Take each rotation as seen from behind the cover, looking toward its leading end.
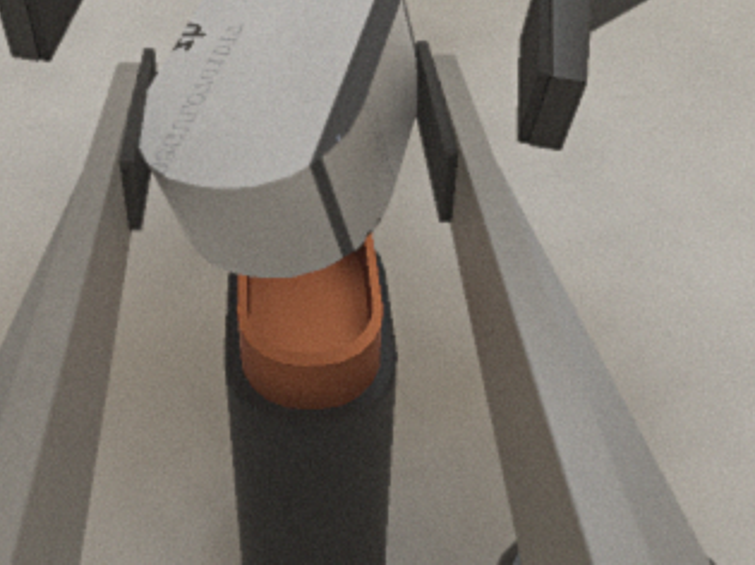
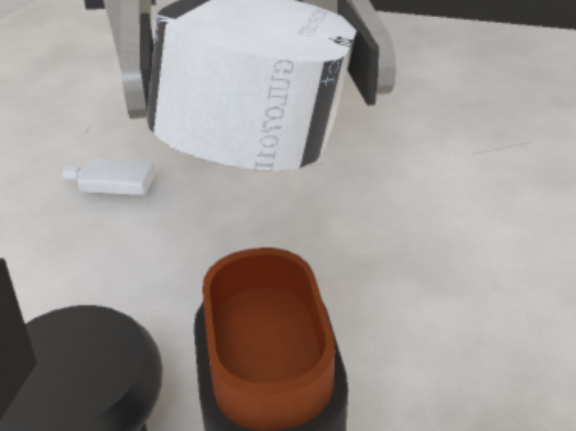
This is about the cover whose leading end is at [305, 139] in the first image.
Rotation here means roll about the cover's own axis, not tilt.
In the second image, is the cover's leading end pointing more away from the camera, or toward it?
away
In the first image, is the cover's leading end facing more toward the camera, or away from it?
away
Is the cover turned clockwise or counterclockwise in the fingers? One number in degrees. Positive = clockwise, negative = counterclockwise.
20
